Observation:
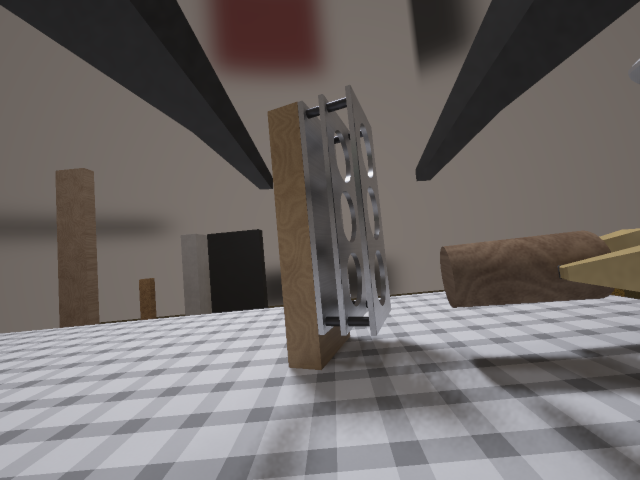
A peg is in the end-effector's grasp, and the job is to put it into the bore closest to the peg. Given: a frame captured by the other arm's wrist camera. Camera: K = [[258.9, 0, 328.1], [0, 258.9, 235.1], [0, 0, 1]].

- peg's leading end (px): (447, 276)
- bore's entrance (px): (380, 277)
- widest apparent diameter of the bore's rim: 56 px
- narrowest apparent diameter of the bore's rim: 10 px
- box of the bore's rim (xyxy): [374, 250, 385, 305]
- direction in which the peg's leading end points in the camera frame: [-0.96, 0.13, 0.23]
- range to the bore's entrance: 15.8 cm
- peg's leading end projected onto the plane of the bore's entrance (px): (378, 280)
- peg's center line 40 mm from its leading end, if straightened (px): (540, 271)
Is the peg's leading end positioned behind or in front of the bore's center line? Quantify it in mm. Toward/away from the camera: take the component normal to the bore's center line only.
Hard to tell from this view: probably between 17.0 mm in front and 3.0 mm in front. A closer look or another angle would help.
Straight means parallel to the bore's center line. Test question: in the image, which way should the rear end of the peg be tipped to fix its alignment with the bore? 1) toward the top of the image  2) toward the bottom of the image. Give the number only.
2
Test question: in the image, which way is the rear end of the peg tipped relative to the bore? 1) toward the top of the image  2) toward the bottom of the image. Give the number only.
1
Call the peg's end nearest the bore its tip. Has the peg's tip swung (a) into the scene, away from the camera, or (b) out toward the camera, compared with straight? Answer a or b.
b
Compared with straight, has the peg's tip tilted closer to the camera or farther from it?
Closer to the camera.
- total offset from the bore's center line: 6.5 mm
